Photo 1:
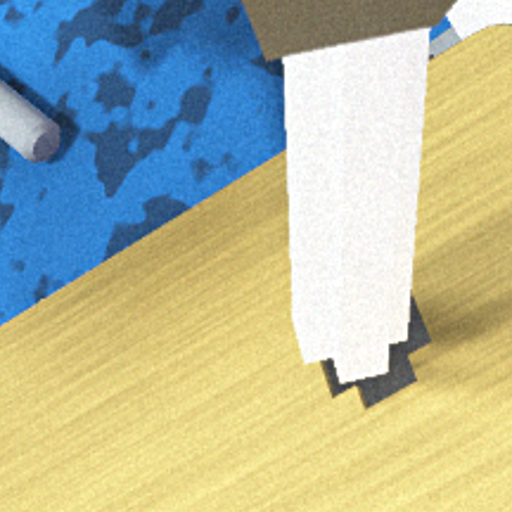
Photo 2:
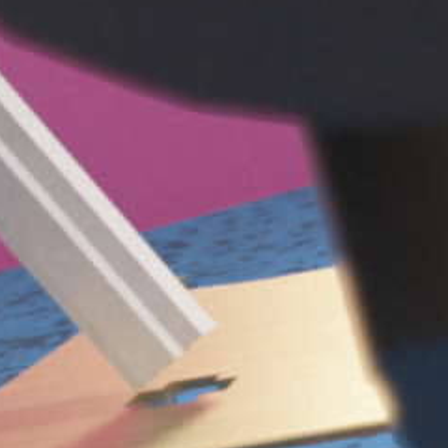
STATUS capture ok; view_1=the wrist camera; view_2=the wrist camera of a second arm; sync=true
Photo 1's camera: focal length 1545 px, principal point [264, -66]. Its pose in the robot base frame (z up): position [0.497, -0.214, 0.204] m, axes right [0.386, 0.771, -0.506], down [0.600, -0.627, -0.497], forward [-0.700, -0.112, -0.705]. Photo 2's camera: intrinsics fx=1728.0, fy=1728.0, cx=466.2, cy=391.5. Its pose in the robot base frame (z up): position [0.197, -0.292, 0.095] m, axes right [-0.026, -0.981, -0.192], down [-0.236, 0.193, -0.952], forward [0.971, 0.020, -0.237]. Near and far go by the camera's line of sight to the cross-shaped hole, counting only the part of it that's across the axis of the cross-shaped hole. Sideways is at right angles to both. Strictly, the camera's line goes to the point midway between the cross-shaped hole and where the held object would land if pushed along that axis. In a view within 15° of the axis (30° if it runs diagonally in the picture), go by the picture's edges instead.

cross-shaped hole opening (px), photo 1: [371, 343]
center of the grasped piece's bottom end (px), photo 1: [349, 330]
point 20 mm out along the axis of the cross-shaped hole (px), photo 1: [284, 284]
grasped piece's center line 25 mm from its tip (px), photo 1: [351, 208]
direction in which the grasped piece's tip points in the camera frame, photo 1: [0.03, 0.68, 0.73]
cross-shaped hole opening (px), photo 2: [181, 391]
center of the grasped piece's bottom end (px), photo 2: [176, 358]
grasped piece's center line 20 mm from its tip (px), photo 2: [67, 234]
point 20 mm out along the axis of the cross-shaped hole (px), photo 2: [143, 234]
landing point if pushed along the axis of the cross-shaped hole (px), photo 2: [184, 391]
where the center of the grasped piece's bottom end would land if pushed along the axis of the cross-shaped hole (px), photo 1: [367, 342]
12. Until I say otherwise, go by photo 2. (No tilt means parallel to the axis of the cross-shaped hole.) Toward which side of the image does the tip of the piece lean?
Right
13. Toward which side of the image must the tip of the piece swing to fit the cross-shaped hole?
Left
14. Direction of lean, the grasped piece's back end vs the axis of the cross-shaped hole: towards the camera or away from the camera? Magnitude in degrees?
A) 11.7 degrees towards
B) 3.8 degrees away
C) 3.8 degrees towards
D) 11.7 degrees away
D
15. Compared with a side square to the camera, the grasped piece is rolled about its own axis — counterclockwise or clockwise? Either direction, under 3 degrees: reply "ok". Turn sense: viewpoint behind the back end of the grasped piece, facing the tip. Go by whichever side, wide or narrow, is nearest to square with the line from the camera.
clockwise
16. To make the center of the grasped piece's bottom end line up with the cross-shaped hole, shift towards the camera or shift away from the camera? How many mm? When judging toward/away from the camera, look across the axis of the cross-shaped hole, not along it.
0.5 mm away
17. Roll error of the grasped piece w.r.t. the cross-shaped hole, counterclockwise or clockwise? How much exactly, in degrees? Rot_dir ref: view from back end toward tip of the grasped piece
3.2 degrees clockwise
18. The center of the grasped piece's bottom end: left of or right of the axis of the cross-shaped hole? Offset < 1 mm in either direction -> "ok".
ok
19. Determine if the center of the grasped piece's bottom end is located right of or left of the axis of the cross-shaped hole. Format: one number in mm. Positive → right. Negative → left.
0.3
